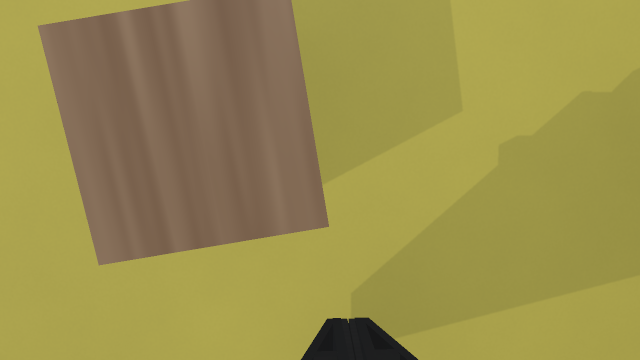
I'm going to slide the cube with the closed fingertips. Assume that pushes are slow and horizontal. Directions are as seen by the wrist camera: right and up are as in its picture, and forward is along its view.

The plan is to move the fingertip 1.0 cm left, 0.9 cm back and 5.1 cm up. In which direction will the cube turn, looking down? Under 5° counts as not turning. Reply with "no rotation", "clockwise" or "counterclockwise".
counterclockwise

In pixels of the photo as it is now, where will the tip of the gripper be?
(309, 155)

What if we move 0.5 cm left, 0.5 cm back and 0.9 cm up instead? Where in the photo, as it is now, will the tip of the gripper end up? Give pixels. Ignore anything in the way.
(329, 317)
